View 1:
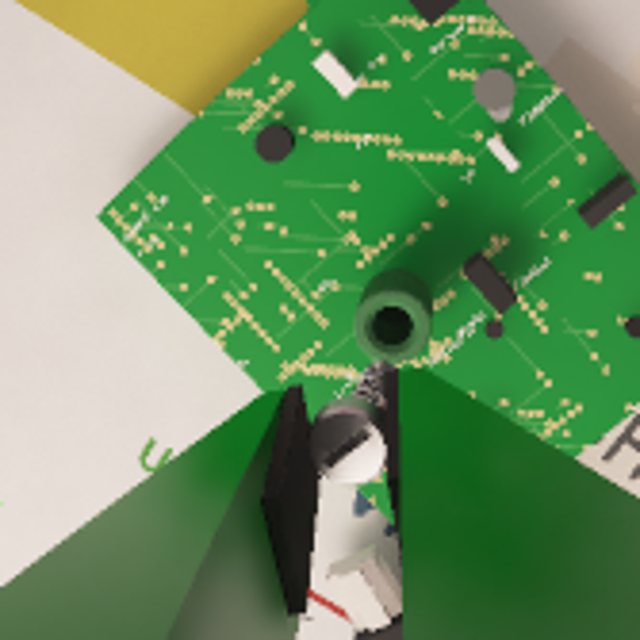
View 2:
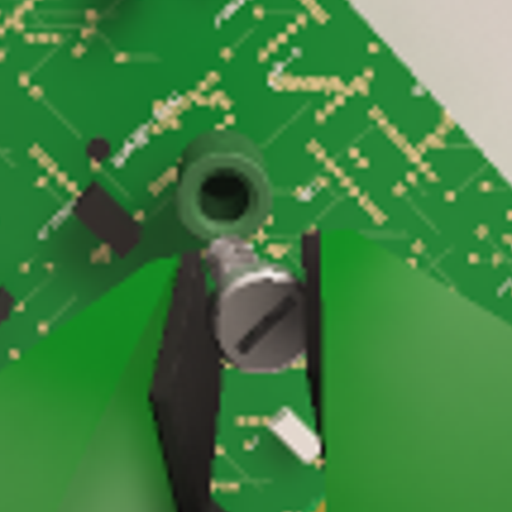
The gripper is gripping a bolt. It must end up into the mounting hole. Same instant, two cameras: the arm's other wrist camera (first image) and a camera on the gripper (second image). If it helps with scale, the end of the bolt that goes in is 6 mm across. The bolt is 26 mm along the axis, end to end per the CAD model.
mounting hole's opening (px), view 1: (392,327)
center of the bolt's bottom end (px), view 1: (382,378)
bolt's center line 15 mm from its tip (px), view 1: (363,415)
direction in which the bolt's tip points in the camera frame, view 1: [0.13, -0.41, 0.90]
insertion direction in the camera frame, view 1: [0.01, -0.39, 0.92]
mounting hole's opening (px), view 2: (224,200)
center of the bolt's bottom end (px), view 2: (229,258)
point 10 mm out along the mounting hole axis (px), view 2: (225,219)
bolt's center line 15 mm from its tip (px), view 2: (248,293)
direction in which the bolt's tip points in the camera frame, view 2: [-0.25, -0.32, 0.92]
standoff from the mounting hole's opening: 27.5 mm
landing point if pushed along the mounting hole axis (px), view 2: (223,200)
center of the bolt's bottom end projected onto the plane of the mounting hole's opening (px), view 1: (392,327)
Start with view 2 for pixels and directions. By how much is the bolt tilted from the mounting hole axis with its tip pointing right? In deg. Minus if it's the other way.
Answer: -6.7
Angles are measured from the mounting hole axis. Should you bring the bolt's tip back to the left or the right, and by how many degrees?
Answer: The right, 6.7°
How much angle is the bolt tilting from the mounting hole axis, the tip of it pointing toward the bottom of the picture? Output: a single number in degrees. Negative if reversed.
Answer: 1.7
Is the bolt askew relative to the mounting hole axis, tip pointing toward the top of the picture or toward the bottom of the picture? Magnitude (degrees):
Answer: 1.7 degrees down
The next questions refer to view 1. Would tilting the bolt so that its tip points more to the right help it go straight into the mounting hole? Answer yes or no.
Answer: no
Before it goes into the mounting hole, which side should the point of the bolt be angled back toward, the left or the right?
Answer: It should be angled back toward the left.
